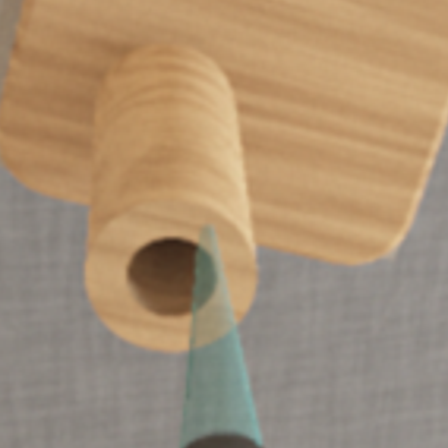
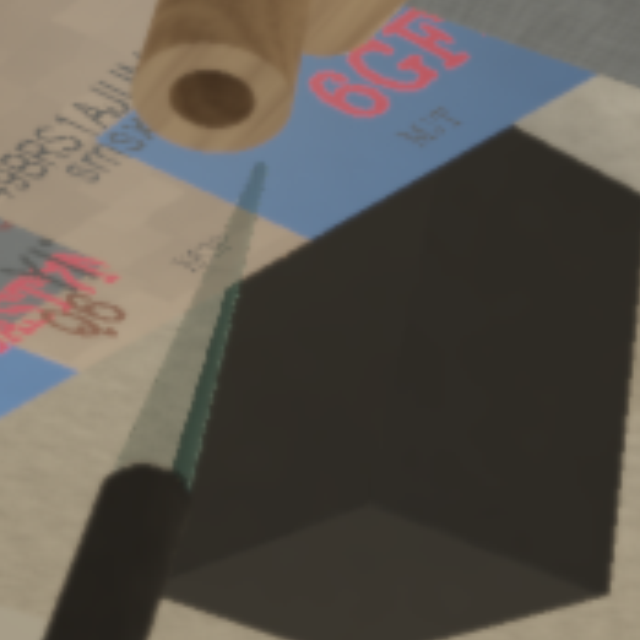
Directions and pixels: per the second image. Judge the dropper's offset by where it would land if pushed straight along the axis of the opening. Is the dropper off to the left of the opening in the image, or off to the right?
It's off to the right.
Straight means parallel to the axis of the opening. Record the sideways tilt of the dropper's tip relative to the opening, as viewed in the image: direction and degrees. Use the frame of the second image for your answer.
Right, 6.4°
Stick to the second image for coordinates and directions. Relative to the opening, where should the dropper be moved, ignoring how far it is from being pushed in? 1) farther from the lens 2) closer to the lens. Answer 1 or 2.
2
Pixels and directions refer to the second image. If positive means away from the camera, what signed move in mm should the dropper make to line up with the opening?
-4 mm
